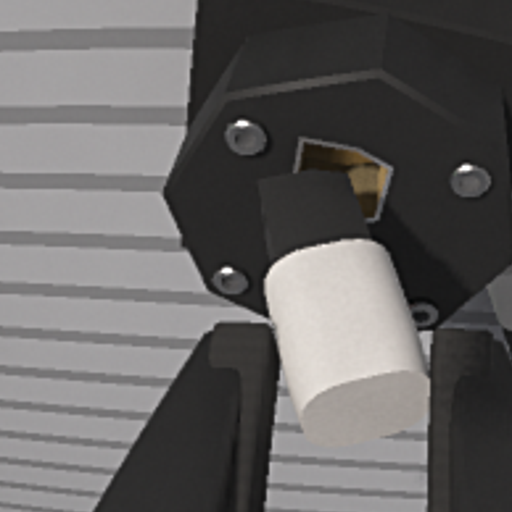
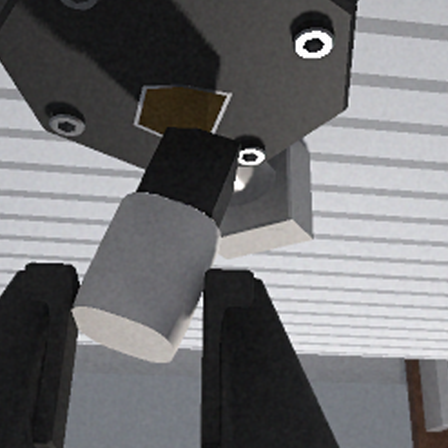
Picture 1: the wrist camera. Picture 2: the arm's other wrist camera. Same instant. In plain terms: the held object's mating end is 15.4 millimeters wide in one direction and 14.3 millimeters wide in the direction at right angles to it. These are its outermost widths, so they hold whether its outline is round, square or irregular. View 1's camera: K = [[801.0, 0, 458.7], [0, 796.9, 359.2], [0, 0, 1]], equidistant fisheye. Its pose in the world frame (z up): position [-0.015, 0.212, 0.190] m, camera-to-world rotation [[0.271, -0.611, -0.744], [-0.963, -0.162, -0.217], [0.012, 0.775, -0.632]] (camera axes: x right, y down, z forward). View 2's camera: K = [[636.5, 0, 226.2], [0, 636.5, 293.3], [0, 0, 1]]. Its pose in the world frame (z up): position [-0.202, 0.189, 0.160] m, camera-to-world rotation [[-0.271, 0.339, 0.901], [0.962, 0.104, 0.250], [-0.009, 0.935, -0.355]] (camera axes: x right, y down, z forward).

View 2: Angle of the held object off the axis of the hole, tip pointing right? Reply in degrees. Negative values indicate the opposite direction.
18.2

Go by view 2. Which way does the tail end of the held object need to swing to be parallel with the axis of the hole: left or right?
right

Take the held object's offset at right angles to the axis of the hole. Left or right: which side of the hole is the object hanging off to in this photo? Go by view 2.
right

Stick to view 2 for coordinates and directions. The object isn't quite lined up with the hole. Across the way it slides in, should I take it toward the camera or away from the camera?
toward

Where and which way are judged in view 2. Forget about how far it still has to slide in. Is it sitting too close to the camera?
No

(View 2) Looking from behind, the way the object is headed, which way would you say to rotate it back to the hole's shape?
Clockwise.

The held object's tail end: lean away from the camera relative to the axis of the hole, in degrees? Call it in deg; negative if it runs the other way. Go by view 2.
-5.1

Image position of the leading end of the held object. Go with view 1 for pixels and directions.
[305, 205]

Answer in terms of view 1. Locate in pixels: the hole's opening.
[339, 186]

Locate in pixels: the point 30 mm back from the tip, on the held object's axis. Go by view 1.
[349, 353]

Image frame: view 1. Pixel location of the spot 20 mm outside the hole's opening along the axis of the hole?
[326, 268]

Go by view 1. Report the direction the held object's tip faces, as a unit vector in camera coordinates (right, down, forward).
[-0.32, -0.80, 0.51]

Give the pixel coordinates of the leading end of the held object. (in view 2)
[202, 156]

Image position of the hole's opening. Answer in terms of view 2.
[179, 113]

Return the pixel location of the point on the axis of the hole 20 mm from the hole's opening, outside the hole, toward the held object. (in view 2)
[175, 206]

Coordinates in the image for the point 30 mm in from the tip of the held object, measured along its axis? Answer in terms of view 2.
[144, 287]

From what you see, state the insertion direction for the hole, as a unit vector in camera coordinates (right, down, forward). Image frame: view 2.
[0.01, -0.93, 0.35]

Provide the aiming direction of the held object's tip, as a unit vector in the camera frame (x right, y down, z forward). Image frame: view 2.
[0.31, -0.84, 0.44]

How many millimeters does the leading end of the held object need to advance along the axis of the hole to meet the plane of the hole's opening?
7.8 mm

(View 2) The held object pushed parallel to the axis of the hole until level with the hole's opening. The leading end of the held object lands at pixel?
[203, 121]

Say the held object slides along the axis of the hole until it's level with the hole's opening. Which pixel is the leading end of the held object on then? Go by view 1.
[311, 175]
